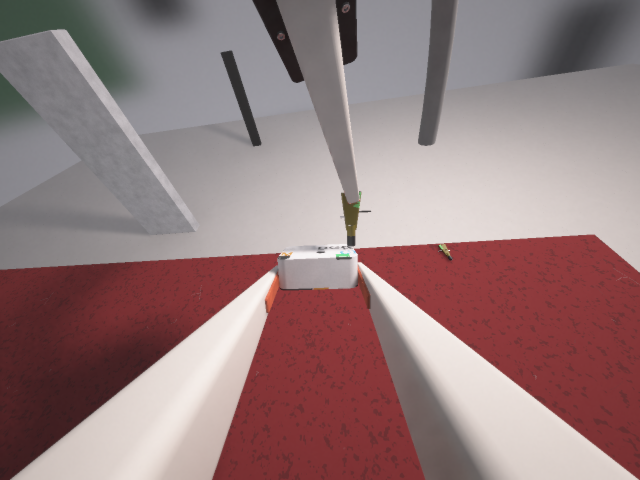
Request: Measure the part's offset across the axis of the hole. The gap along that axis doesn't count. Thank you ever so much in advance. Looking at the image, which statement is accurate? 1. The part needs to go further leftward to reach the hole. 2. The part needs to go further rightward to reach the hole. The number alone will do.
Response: 1

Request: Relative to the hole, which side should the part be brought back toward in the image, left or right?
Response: Left

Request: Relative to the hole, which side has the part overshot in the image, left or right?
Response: Right

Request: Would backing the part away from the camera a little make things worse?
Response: Yes

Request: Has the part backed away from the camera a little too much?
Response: Yes
